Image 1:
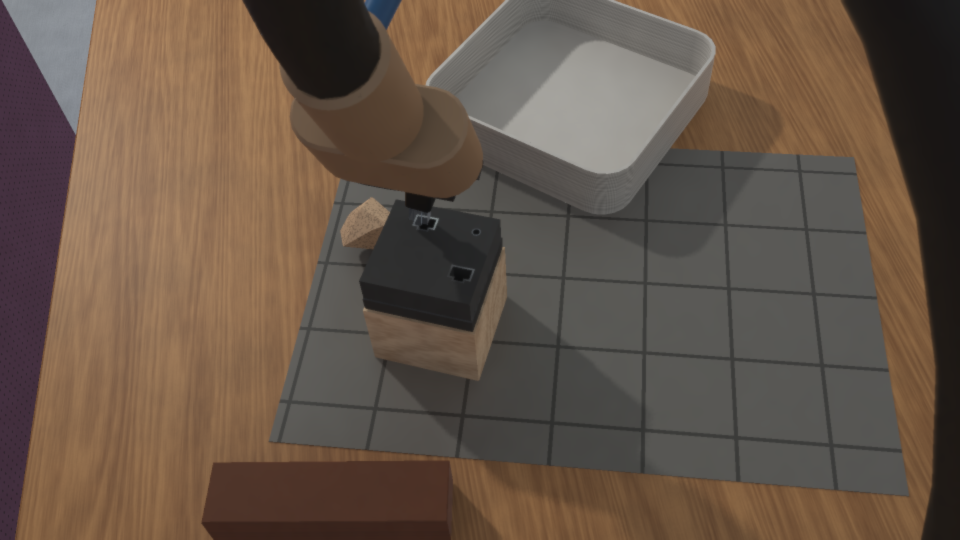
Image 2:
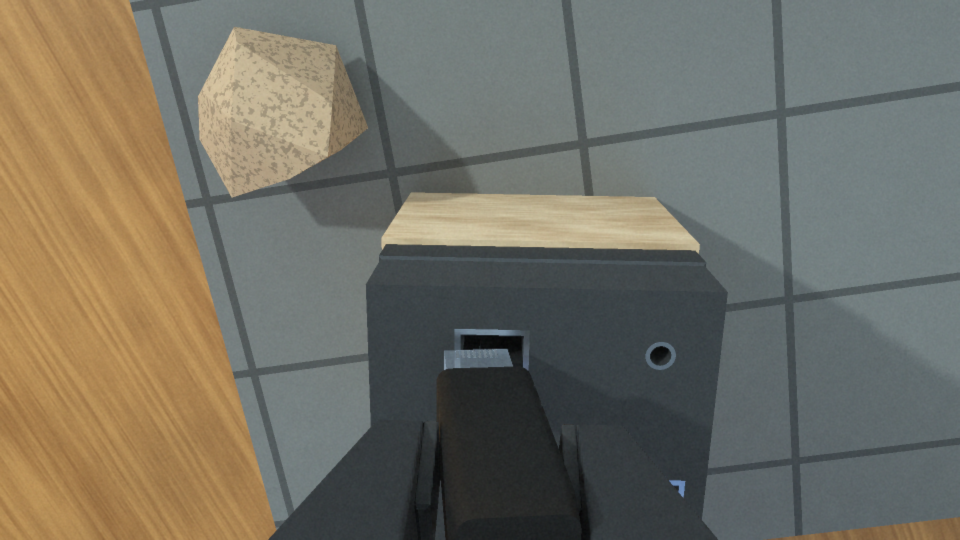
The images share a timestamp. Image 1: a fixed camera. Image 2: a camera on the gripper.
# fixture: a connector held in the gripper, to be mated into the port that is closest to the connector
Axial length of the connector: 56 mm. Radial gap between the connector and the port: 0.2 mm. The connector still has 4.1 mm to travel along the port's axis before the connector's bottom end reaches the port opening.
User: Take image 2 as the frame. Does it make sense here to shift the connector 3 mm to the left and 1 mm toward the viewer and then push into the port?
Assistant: Not yet. That move goes the wrong way. Tilt the connector's back end 7.4° to the left, pivoting on its tip. Move the connector 3 mm to the right and 1 mm toward the viewer. Then slide it straight in.
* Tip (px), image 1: [419, 218]
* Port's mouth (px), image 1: [425, 222]
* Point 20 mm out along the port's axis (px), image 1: [422, 200]
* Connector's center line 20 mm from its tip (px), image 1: [420, 197]
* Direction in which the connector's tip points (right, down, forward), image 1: [-0.07, 0.57, 0.82]
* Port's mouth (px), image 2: [491, 352]
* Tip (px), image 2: [475, 365]
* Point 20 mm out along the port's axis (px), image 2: [489, 399]
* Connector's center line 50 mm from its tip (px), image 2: [511, 531]
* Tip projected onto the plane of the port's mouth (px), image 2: [476, 357]
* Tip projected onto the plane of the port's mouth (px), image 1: [420, 222]
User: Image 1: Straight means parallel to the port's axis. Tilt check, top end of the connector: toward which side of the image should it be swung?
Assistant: Left
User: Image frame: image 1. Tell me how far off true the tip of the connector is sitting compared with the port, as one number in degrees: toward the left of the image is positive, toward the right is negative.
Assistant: 6.7°
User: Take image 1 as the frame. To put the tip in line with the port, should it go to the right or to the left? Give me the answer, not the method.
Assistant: Right
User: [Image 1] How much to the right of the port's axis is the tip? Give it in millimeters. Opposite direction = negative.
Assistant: -3
